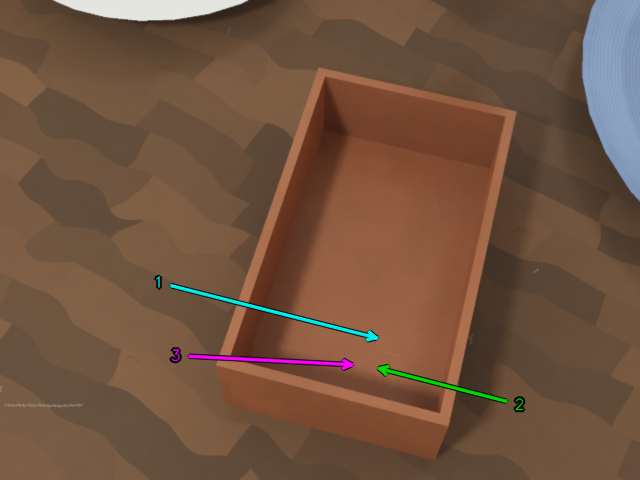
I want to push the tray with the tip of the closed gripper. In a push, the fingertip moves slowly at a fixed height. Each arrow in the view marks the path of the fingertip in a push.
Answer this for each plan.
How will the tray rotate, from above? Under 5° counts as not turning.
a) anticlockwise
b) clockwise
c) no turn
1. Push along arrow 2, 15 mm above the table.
b
